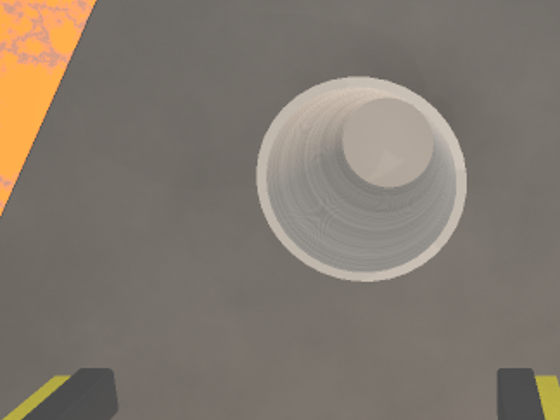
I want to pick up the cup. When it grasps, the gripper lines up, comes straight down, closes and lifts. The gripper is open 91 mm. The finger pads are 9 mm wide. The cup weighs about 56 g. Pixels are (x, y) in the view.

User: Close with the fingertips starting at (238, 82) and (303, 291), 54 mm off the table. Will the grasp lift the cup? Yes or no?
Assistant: No
